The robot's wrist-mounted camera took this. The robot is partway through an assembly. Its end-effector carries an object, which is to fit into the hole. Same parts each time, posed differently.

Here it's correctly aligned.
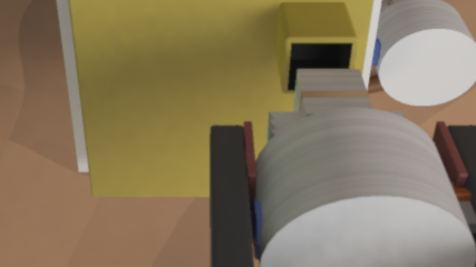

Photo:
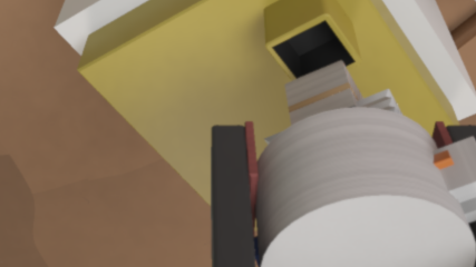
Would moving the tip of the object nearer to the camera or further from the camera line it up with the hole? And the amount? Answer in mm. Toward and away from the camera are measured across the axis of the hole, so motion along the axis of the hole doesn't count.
nearer, 4.9 mm
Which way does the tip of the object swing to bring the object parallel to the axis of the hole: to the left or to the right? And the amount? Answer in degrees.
right, 3 degrees
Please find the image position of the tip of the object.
(325, 92)
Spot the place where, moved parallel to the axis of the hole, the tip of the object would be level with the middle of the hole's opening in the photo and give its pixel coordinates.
(321, 68)

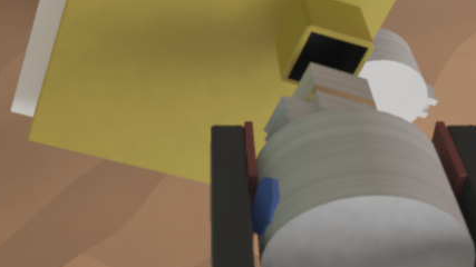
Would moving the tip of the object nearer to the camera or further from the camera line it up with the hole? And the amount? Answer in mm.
nearer, 3.1 mm
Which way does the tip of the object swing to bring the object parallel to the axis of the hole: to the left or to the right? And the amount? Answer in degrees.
0 degrees
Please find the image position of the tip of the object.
(325, 92)
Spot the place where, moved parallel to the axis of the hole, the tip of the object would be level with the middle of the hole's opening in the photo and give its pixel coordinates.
(321, 74)
